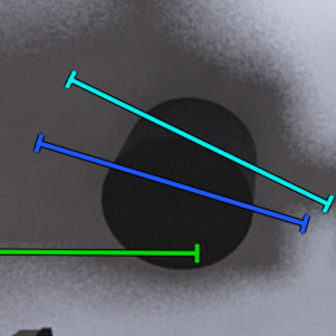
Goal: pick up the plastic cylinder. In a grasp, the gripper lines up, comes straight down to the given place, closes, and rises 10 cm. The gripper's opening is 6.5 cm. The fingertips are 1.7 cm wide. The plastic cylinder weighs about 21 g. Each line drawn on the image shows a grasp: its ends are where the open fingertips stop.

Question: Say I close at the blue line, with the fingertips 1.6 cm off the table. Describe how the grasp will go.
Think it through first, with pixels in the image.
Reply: Open fingertips: (38, 143) and (304, 223)
Way in: clear.
The fingers overlap it by 0.9 cm from their tips.
Width at the pads: 3.3 cm
Once gripped, the pads press on it head-on.
Weight: about 21 g
Center of mass: (185, 181), 0.1 cm horizontally from the middle of where it's gripped
The pads can hold that.
Answer: It's held firmly, and lifts cleanly.
